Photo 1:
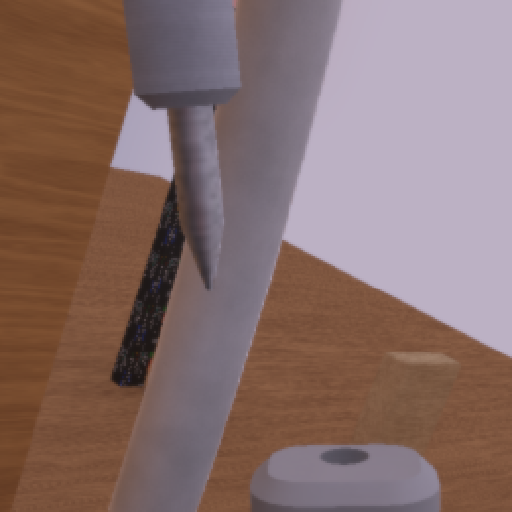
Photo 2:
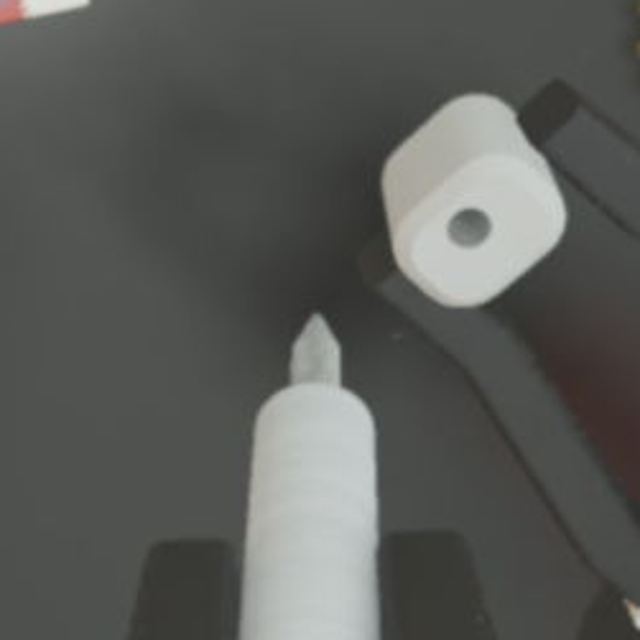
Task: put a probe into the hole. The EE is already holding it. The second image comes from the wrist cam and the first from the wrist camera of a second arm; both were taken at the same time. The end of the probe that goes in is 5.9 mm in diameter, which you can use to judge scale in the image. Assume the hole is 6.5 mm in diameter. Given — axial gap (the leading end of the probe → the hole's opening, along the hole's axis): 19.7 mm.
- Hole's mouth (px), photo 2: [469, 228]
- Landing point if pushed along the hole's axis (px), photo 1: [216, 427]
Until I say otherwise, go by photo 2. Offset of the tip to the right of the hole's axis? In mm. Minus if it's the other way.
-22.7
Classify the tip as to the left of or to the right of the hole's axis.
Left
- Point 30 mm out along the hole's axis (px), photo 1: [341, 223]
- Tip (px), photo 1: [209, 289]
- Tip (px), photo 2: [316, 316]
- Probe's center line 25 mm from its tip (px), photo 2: [314, 426]
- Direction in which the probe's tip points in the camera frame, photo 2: [0.04, -0.55, 0.83]
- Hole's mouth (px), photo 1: [344, 456]
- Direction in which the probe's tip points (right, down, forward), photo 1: [0.07, 0.95, 0.30]
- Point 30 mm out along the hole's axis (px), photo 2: [498, 332]
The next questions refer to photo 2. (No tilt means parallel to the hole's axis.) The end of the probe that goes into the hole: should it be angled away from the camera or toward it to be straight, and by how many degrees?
Away from the camera, 2°
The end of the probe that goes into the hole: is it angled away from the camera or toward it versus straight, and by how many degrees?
Toward the camera, 2°
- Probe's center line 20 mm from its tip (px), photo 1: [193, 139]
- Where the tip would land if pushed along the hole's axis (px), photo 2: [312, 249]
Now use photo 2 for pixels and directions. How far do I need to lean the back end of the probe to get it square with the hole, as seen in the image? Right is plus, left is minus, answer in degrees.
3°
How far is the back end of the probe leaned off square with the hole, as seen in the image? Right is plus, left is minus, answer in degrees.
-3°
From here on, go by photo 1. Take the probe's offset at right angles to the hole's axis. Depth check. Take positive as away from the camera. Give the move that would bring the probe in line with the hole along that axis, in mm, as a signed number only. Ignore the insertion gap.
-14.8
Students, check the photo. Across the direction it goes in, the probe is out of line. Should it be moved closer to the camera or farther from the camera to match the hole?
Closer
